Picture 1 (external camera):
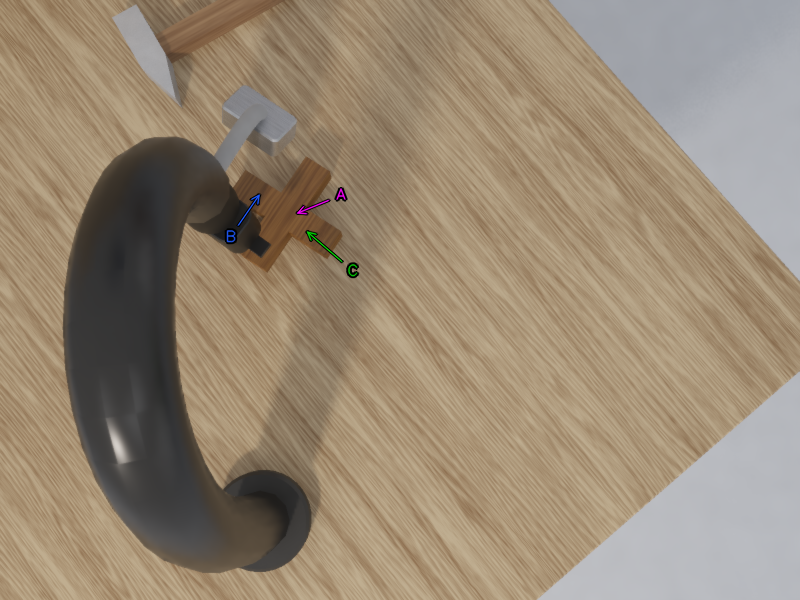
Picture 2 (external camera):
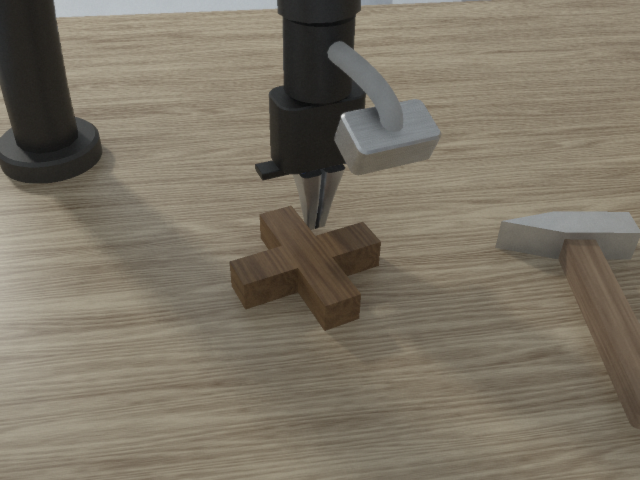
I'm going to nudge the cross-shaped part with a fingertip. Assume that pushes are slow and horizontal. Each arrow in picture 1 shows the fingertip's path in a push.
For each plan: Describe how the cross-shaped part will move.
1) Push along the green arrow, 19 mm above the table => It slides along with almost no turn.
